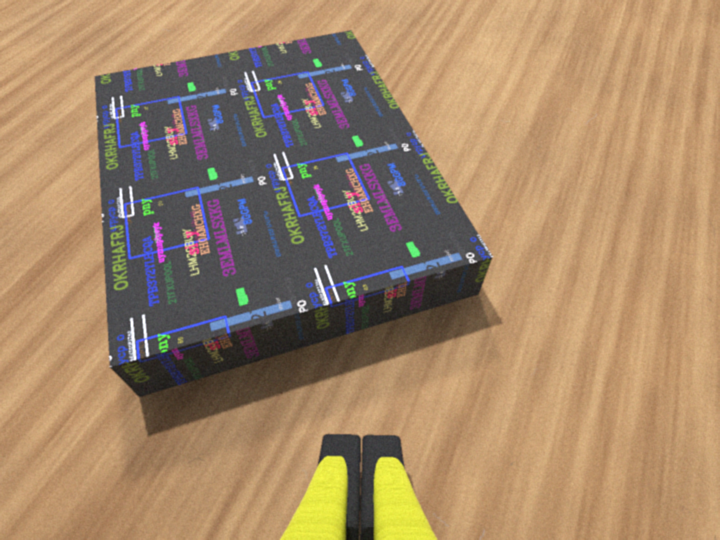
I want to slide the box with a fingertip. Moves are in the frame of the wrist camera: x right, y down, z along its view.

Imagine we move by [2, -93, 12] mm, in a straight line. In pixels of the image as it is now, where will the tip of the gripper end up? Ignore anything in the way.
[369, 101]

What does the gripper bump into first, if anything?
Nothing
